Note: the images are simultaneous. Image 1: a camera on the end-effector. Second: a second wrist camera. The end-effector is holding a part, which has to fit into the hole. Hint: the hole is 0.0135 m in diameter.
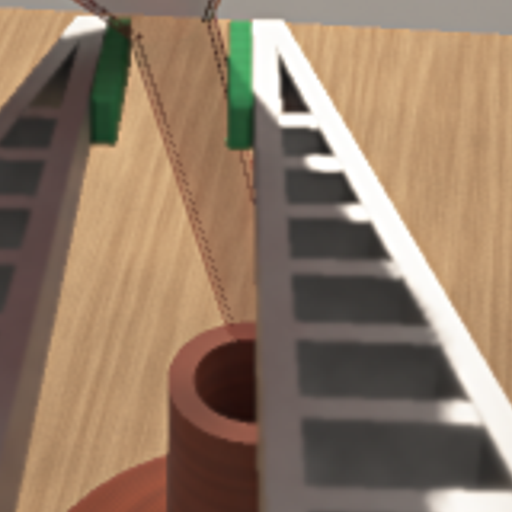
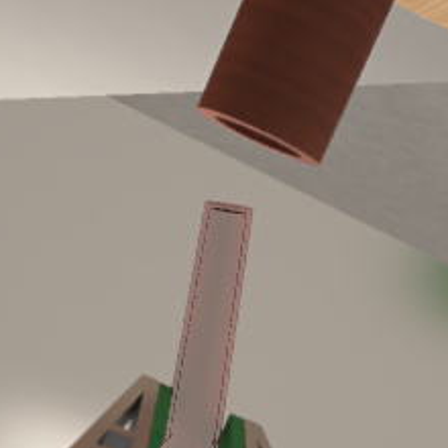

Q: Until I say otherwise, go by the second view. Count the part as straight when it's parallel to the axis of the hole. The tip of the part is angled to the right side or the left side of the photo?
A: It is angled to the left side.

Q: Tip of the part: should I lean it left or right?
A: Right.

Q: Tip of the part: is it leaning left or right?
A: Left.

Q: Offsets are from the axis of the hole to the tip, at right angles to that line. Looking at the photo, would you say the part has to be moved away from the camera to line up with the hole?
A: Yes

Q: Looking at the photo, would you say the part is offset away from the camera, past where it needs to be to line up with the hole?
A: No

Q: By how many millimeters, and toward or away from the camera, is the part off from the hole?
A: 2.1 mm toward the camera.

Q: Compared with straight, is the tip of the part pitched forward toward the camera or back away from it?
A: The tip is pitched forward toward the camera.
